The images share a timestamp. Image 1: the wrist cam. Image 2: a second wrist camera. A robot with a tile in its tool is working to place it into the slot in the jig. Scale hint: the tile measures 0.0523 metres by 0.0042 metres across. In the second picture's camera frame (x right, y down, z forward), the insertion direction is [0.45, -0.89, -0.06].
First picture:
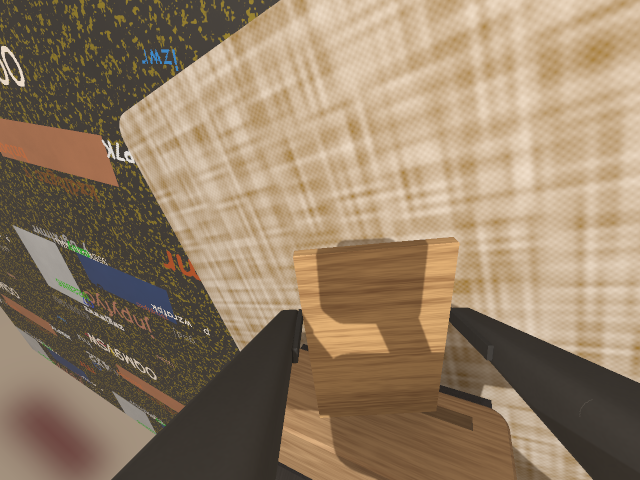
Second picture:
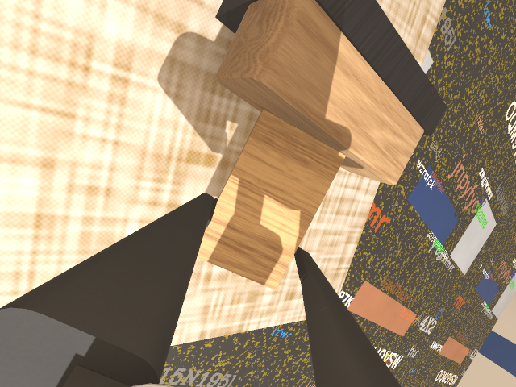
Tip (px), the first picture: (376, 410)
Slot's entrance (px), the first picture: (407, 401)
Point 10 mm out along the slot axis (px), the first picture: (407, 387)
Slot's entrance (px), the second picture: (280, 120)
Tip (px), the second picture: (305, 133)
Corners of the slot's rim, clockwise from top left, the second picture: (239, 93), (245, 93), (314, 142), (307, 141)
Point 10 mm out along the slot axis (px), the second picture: (271, 136)
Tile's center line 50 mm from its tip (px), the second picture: (263, 215)
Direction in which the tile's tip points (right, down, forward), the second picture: [0.45, -0.89, -0.06]
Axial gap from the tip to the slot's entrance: 0.3 mm
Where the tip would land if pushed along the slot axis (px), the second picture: (305, 132)
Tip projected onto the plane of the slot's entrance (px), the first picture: (376, 410)
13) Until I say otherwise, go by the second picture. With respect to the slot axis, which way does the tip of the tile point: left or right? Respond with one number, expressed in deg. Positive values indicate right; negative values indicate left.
0
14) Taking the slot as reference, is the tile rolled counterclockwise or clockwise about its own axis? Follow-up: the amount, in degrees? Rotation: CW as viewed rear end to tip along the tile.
Counterclockwise, 24°
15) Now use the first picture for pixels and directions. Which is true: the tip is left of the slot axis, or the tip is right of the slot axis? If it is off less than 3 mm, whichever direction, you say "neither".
Left
